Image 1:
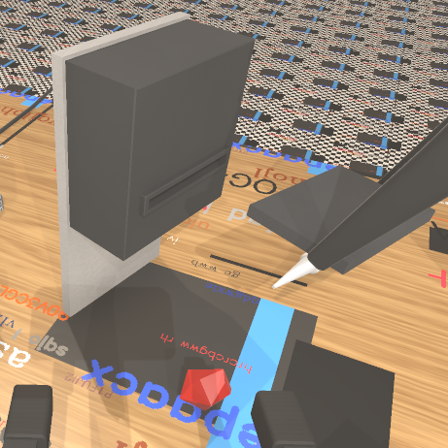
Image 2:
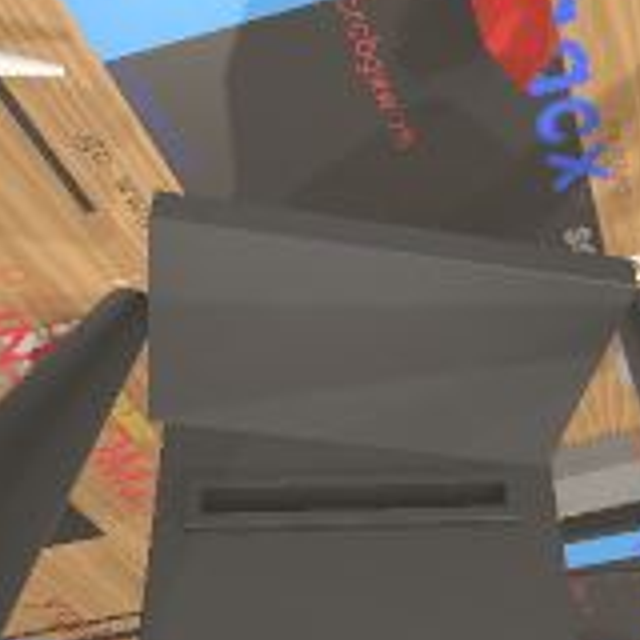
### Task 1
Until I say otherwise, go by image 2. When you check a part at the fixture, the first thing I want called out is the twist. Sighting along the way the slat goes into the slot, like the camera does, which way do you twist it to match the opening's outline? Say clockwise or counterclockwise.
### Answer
counterclockwise

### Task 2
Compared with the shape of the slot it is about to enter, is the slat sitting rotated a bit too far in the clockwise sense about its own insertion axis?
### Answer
Yes

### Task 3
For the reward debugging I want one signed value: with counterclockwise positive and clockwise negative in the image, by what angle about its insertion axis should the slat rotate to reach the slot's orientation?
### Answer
4°

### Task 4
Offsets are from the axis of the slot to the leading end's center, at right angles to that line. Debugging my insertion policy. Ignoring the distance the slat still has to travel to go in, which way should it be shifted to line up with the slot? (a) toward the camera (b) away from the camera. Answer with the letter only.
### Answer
b

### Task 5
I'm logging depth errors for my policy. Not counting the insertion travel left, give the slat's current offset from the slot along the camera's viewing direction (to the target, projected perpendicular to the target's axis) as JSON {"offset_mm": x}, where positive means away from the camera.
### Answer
{"offset_mm": -18.9}

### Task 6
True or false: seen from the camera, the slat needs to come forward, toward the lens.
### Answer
False

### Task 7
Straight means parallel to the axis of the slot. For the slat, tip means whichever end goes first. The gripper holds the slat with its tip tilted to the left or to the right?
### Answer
The tip is tilted to the left.
